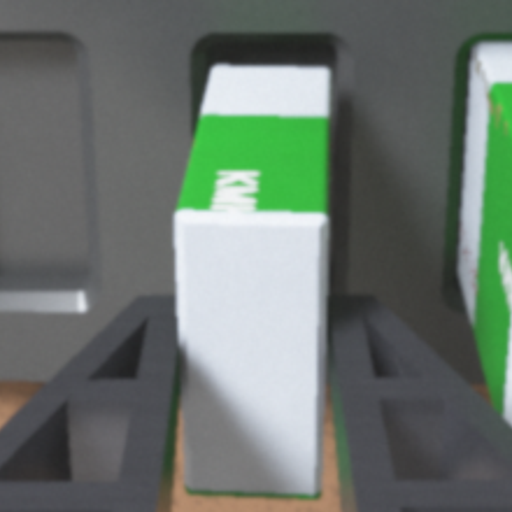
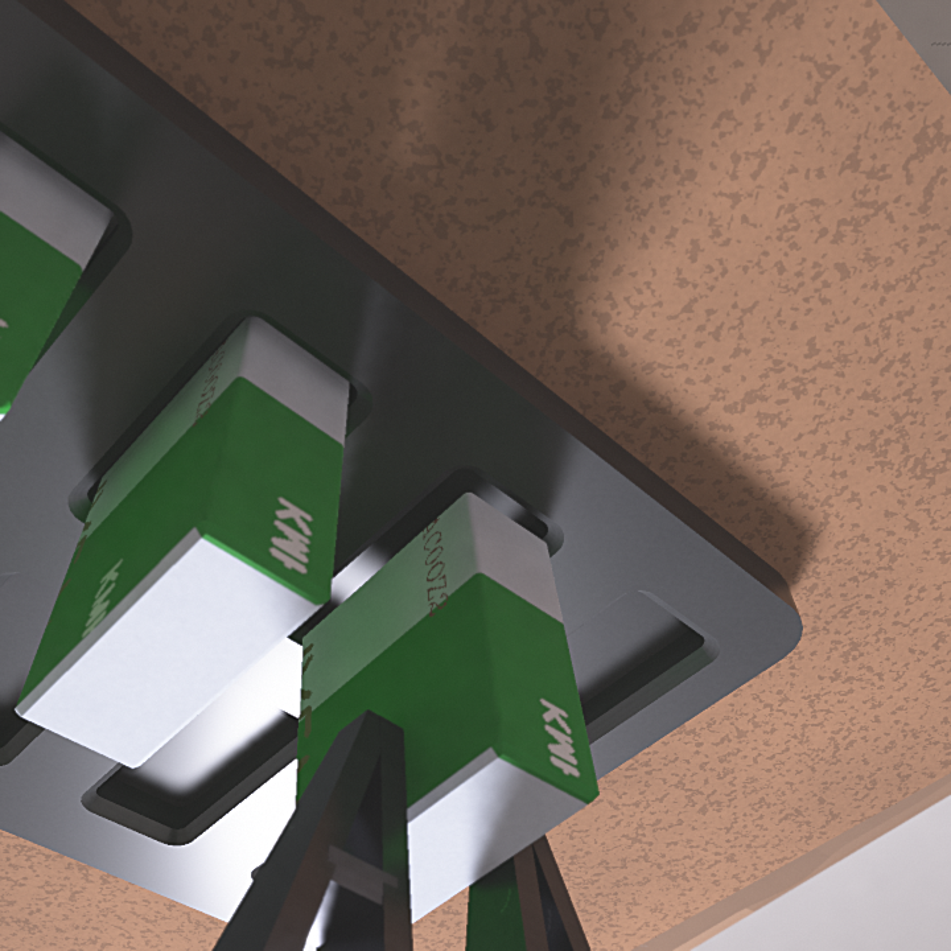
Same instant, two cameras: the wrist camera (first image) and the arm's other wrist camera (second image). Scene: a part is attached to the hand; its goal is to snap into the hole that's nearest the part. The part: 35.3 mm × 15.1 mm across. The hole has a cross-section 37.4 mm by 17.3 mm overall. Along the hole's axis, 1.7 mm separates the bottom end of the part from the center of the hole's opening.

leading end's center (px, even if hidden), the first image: (271, 188)
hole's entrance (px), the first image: (271, 178)
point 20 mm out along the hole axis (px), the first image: (269, 248)
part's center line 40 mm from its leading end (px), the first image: (252, 358)
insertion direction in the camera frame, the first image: [0.02, -0.38, 0.92]
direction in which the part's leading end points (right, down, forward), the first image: [0.06, -0.40, 0.91]
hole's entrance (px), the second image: (418, 584)
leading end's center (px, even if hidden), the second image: (421, 589)
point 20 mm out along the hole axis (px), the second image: (418, 692)
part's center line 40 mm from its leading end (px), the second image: (439, 840)
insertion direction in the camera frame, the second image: [-0.05, -0.61, 0.79]
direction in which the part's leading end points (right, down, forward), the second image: [-0.09, -0.61, 0.78]
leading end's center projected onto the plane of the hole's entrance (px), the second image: (421, 581)
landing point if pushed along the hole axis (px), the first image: (271, 183)

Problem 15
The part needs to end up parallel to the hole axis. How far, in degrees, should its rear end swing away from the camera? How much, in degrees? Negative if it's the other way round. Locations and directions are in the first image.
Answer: -1

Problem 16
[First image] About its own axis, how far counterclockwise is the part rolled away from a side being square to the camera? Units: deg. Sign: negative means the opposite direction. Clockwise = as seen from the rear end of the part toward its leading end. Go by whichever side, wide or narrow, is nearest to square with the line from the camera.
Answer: 6

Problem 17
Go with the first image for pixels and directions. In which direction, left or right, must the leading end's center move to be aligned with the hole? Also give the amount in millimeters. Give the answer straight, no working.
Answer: 0.0 mm

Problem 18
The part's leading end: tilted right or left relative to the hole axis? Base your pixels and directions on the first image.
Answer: right

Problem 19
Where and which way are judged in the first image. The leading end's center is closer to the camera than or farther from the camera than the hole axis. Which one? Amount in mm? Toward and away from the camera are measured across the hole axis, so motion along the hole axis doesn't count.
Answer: farther, 0.7 mm

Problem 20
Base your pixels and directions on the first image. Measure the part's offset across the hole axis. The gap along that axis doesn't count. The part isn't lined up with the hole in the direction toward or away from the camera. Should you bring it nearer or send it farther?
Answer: Nearer
